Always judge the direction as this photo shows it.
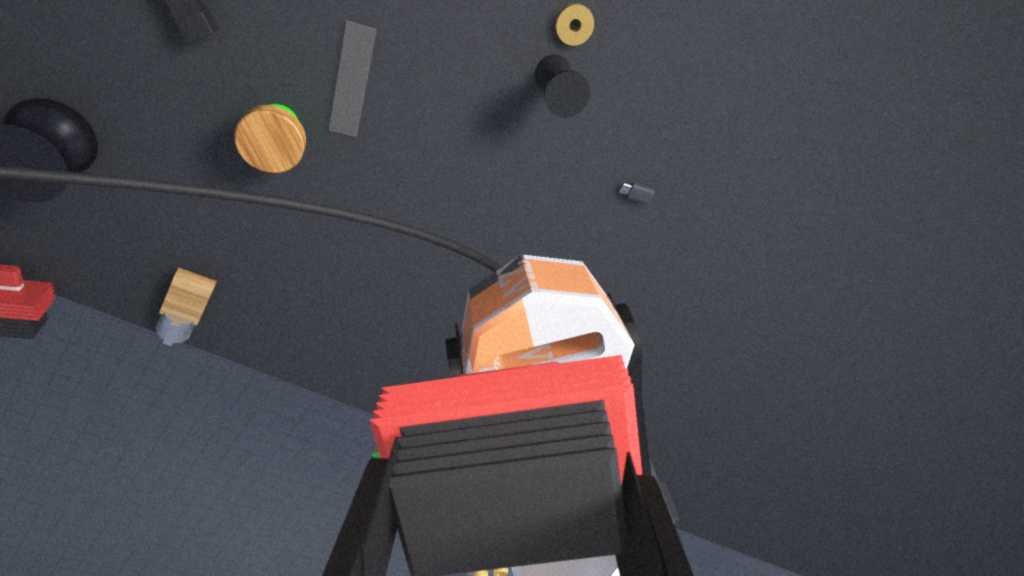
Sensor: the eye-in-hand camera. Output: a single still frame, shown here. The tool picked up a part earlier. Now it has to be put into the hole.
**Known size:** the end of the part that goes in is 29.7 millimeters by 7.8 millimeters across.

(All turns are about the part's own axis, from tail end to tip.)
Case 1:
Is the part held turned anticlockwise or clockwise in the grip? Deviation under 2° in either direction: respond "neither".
Anticlockwise
